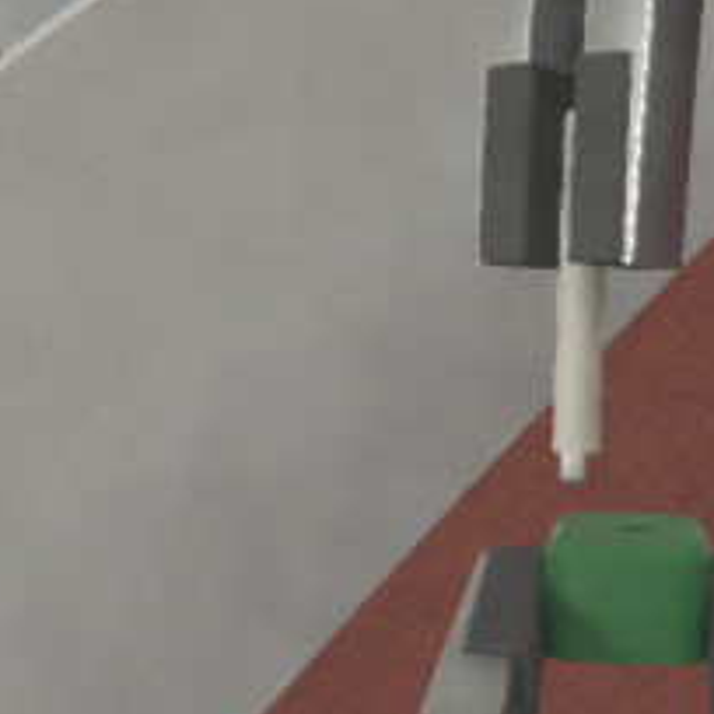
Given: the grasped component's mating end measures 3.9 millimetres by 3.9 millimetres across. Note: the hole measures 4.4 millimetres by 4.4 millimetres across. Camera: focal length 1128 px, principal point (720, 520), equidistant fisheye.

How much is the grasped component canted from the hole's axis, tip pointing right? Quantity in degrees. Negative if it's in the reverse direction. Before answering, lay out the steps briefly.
Tip at (576, 481)
30 mm back along its center line: (582, 272)
If it were straight, that would be at (583, 272)
The difference has a component of 1.4 px left
At about 7.02 px/mm, that's 1.4 / 7.02 = 0.2 mm
Its tail end leans asin(0.2 / 30) = 0° that way
Answer: 0
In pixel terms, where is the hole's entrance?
(636, 529)
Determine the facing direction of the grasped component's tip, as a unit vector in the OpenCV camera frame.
[-0.04, 0.98, 0.17]
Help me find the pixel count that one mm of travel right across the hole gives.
6.9
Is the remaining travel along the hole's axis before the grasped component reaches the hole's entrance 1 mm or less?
no
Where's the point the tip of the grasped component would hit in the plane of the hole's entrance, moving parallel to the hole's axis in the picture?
(575, 526)
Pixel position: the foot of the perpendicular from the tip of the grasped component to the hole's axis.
(637, 483)
